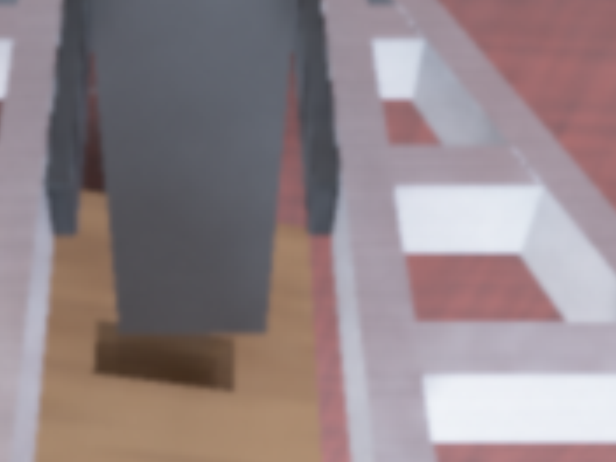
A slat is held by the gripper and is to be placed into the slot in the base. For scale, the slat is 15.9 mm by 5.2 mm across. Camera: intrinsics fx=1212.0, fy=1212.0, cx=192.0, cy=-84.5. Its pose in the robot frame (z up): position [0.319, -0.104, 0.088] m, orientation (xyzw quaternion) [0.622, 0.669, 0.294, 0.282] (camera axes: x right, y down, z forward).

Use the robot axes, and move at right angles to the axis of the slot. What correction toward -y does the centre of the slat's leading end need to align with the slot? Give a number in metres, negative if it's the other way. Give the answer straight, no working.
-0.001

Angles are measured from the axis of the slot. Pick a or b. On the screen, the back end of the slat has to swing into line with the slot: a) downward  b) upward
a

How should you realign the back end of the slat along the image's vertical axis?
Tilt it down

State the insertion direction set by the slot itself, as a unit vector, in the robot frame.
[0.97, -0.23, 0.00]

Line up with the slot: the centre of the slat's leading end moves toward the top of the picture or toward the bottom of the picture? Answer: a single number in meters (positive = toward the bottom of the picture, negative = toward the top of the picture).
-0.001

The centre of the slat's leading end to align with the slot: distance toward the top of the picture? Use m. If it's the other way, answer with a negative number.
0.001

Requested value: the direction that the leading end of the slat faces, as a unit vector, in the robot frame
[0.99, 0.07, 0.08]

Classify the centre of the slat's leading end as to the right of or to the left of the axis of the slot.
Left

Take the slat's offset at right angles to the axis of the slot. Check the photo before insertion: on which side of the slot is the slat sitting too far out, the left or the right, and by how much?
The left, 2 mm

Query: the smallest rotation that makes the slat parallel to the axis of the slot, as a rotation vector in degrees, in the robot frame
[1, 4, -17]

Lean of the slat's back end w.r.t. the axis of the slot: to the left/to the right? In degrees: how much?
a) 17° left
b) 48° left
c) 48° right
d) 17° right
a
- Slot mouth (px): (165, 355)
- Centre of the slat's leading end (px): (192, 312)
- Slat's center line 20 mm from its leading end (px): (192, 210)
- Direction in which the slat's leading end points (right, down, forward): [0.00, 0.72, 0.69]
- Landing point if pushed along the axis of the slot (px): (152, 366)
